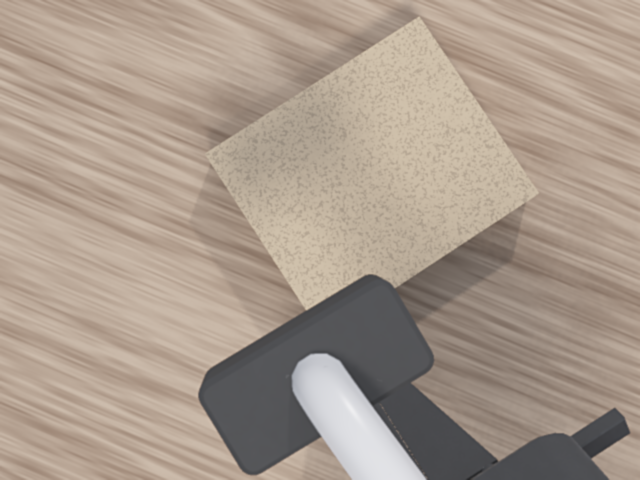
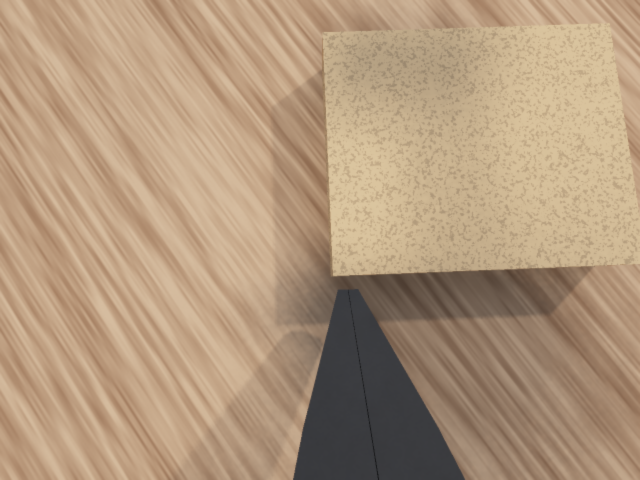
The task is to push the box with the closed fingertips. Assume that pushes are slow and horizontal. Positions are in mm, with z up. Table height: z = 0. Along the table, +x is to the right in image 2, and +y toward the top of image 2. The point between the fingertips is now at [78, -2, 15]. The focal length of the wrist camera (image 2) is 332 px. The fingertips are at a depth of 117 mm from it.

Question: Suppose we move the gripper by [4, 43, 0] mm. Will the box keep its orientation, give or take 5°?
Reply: No.

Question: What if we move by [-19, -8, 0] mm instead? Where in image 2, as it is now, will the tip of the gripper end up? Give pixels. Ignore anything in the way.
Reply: [293, 325]

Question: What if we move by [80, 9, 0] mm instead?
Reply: [570, 275]
